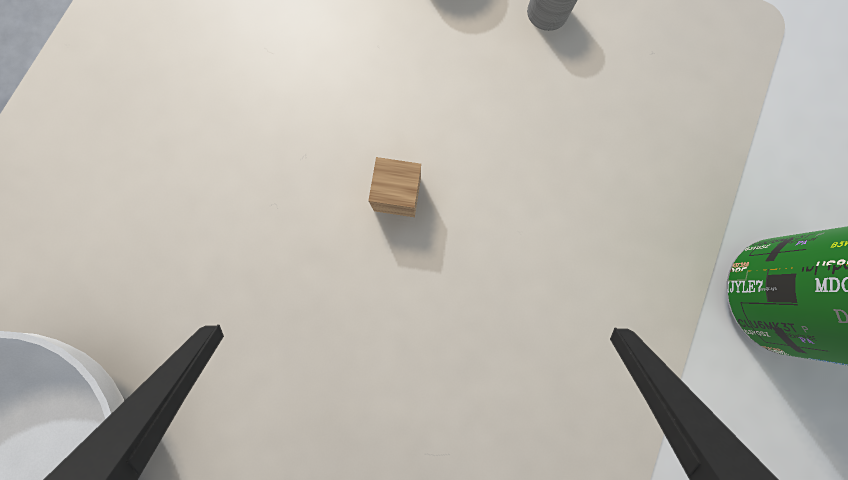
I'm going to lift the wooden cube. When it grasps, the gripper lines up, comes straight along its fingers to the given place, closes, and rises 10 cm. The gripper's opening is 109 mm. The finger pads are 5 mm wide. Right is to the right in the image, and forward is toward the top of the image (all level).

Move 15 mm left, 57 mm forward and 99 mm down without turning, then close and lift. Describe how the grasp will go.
It slips out as the fingers close.

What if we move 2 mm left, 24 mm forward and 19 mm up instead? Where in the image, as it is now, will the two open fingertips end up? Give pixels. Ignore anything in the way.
(178, 233) and (639, 239)

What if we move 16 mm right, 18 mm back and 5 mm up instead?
(269, 403) and (688, 405)
